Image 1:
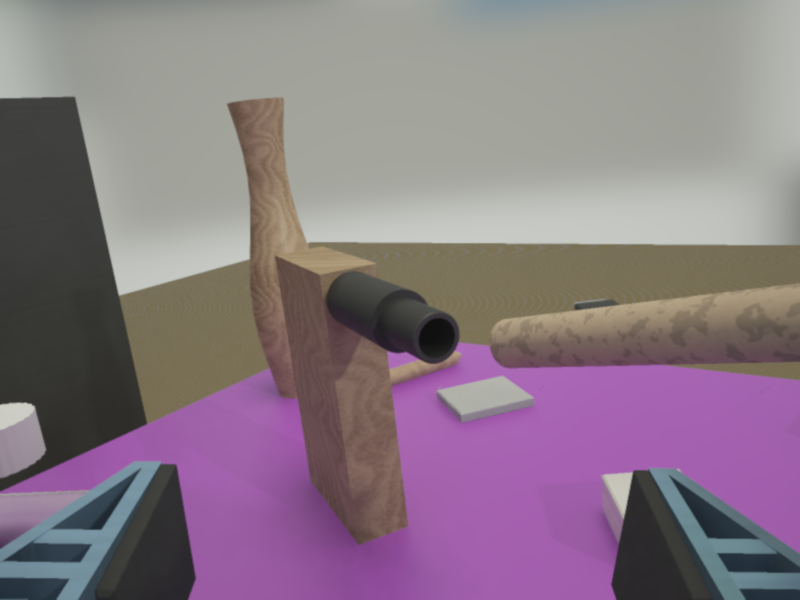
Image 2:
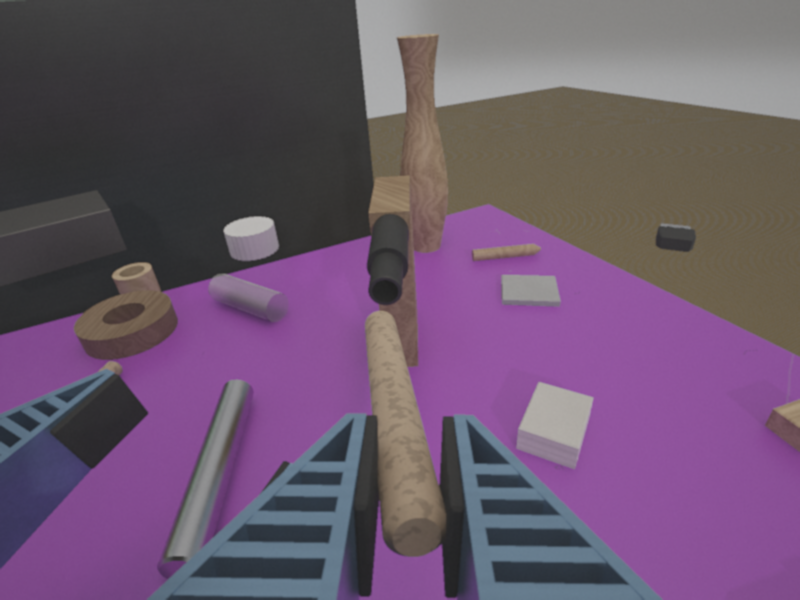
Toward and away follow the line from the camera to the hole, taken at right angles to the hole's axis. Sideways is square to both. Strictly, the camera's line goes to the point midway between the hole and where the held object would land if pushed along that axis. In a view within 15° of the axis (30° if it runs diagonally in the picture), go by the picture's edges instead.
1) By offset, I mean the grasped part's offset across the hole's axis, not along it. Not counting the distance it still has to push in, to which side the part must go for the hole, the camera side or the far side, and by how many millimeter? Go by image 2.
To the far side, 5 mm.

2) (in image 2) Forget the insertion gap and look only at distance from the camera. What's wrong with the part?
Too close to the camera.

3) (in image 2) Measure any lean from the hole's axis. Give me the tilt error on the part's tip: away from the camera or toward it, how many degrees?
Away from the camera, 16°

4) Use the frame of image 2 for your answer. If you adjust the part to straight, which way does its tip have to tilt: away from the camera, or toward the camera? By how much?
Toward the camera, 16 degrees

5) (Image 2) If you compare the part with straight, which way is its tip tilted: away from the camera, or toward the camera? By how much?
Away from the camera, 16 degrees

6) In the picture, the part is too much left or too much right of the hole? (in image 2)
Too much left

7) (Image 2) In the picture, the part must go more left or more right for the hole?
More right

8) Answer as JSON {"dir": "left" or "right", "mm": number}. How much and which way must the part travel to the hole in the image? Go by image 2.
{"dir": "right", "mm": 1}

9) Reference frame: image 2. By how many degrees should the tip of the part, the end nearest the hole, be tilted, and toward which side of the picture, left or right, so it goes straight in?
5° to the right
